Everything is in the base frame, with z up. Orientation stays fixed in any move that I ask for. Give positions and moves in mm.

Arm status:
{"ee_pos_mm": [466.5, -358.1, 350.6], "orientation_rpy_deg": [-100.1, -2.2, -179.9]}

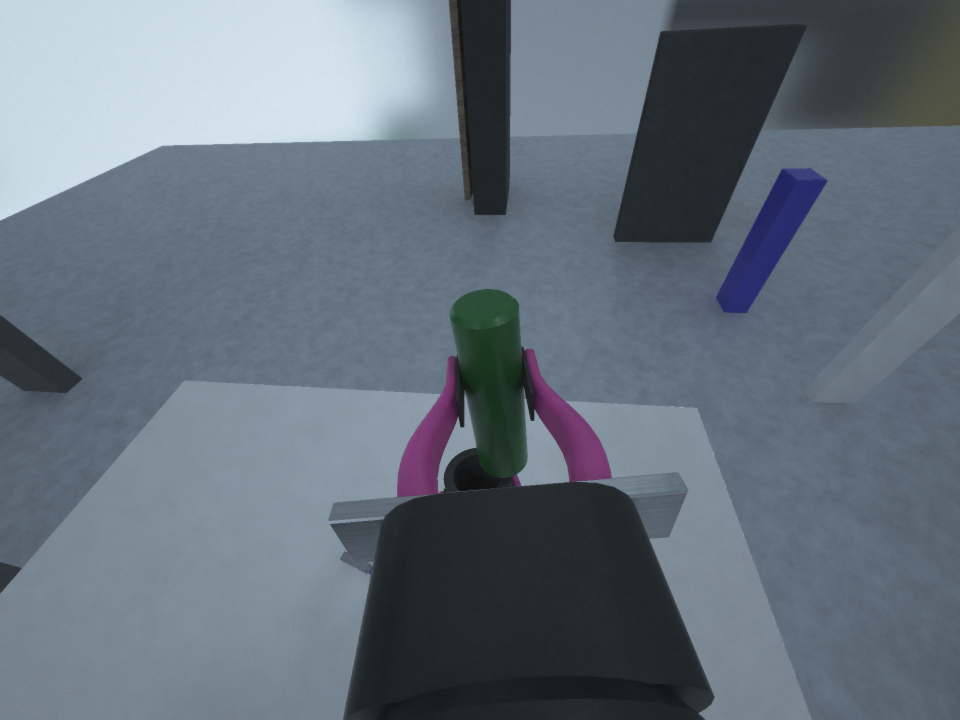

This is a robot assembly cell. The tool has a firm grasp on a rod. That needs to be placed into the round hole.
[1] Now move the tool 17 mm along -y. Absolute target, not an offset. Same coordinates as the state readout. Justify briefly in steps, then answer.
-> Now at [466.5, -358.1, 350.6]
Move by [0.0, -17.0, 0.0]
x: 466.5 + 0.0 = 466.5
y: -358.1 - 17.0 = -375.1
z: 350.6 + 0.0 = 350.6
=> [466.5, -375.1, 350.6]
